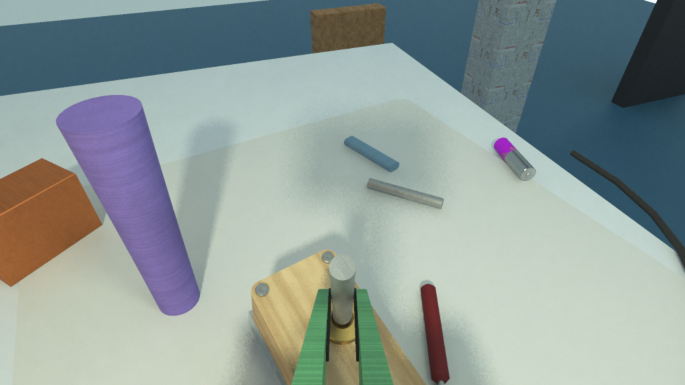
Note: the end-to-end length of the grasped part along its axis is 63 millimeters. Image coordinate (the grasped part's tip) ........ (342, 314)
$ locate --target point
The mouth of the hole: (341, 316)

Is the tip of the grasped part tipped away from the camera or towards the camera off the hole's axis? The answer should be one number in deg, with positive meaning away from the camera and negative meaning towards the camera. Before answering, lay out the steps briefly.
Tip at (342, 314)
50 mm back along its center line: (342, 280)
If it were straight, that would be at (360, 262)
The difference has a component of 21.2 px towards the camera
At about 2.42 px/mm, that's 21.2 / 2.42 = 8.8 mm
Its tail end leans asin(8.8 / 50) = 10° that way, so its tip points away from the camera
Final answer: 10
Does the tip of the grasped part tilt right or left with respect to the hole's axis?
Right
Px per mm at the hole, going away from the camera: 2.0
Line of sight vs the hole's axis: 23 deg
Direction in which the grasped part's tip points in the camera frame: [0.00, 0.51, 0.86]
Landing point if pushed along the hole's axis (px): (341, 317)
